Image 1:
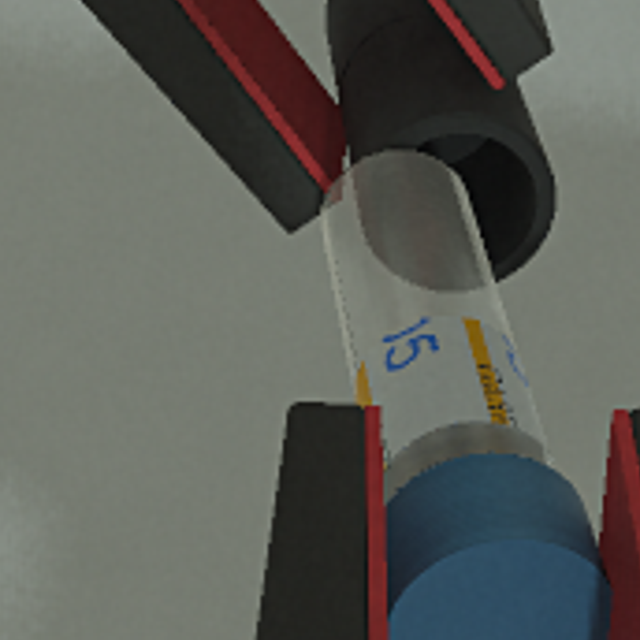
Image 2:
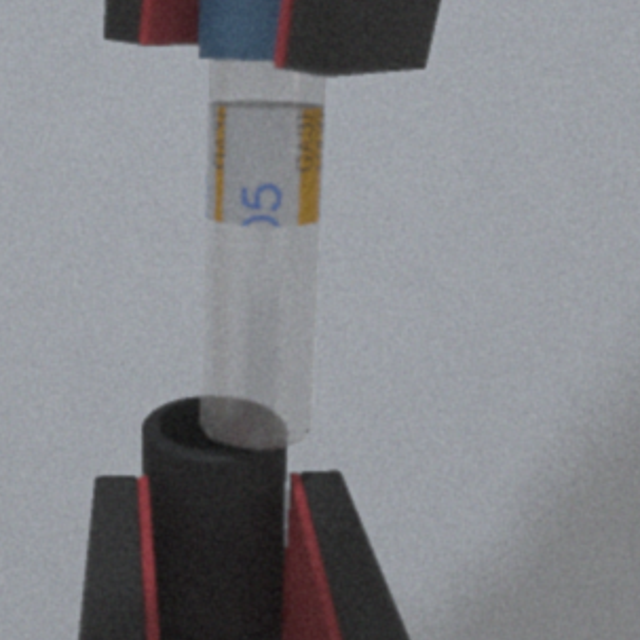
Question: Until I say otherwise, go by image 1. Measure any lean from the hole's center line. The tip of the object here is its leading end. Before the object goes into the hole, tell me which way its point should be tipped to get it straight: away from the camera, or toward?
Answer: Away
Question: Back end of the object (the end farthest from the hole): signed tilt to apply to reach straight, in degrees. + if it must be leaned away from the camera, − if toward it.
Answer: -6.9°
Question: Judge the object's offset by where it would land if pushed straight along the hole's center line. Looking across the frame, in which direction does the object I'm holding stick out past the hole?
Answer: To the left.
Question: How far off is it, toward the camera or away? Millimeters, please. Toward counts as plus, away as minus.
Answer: +2 mm
